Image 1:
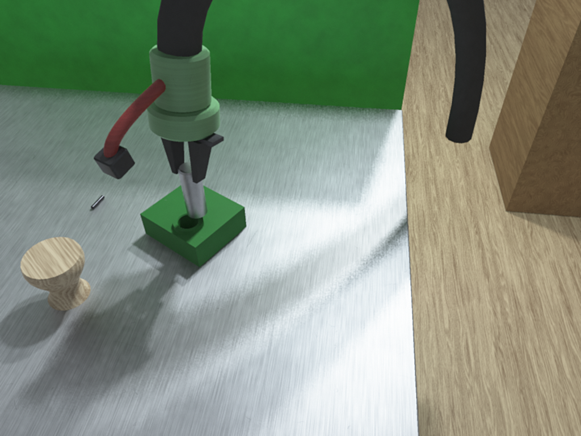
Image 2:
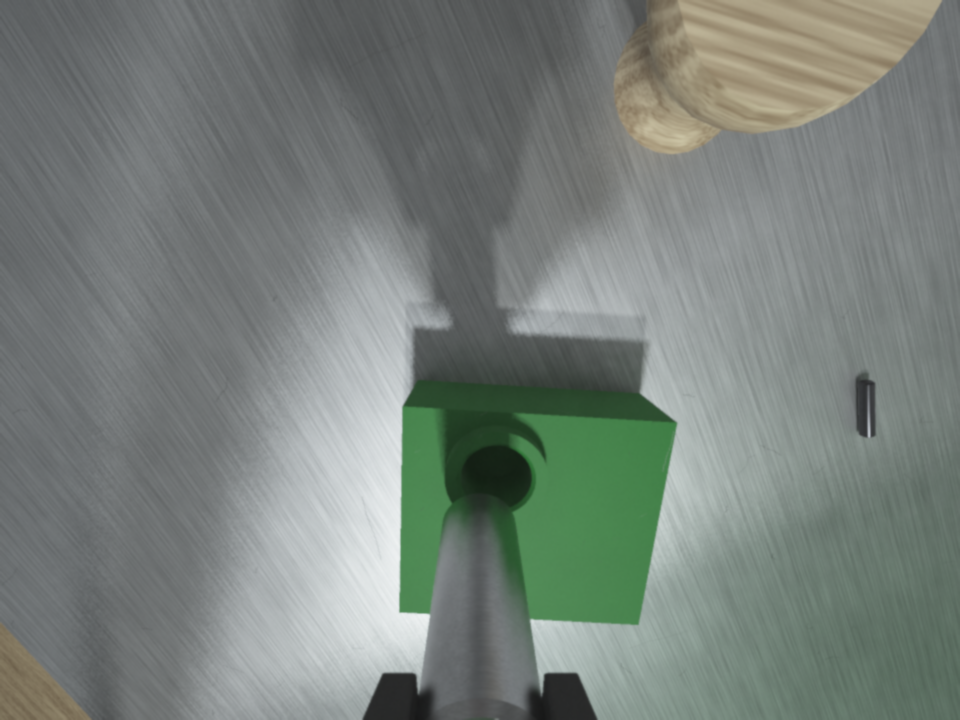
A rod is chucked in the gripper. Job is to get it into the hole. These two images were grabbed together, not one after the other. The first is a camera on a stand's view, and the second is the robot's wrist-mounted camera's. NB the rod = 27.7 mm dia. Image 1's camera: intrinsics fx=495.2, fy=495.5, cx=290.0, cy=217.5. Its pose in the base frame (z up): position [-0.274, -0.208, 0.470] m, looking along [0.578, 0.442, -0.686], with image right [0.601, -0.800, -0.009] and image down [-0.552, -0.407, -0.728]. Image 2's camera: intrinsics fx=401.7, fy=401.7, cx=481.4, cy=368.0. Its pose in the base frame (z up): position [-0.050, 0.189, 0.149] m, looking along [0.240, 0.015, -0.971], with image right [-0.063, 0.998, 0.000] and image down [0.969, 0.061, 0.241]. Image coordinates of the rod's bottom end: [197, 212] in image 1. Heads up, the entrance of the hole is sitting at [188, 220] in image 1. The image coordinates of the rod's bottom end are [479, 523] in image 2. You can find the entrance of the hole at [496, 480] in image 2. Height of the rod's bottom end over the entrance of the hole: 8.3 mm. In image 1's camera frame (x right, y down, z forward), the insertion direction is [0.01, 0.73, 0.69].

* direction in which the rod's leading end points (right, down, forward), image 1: [0.02, 0.73, 0.68]
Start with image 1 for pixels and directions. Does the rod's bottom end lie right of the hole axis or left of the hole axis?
right
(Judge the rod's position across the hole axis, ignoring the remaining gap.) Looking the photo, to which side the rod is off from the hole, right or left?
Right
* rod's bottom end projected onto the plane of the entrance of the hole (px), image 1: [198, 217]
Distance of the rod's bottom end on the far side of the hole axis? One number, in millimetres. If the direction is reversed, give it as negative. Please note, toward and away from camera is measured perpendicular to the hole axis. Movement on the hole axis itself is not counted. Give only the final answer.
+3.7
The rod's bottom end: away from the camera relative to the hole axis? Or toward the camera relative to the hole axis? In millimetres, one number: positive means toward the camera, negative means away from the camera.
-3.7
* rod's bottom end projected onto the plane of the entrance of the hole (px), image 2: [479, 510]
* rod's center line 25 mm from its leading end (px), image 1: [194, 198]
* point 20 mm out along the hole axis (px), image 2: [498, 509]
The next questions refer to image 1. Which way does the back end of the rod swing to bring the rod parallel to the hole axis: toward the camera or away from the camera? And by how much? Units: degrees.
0 degrees
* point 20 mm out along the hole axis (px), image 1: [185, 209]
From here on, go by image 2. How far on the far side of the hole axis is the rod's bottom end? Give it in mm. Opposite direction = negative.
+13.2
